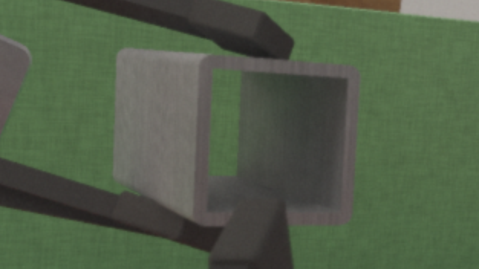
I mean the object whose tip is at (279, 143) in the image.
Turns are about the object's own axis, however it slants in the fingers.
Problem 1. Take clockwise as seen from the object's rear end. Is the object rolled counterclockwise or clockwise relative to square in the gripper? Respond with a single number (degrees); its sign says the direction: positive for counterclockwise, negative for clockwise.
-20

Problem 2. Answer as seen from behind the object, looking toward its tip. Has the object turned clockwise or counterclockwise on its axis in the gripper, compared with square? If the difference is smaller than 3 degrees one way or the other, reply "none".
clockwise

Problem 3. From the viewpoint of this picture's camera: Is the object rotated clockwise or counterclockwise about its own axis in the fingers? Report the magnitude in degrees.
counterclockwise, 20 degrees

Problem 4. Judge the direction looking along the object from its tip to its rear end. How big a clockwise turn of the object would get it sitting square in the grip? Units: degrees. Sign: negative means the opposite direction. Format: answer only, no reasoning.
20
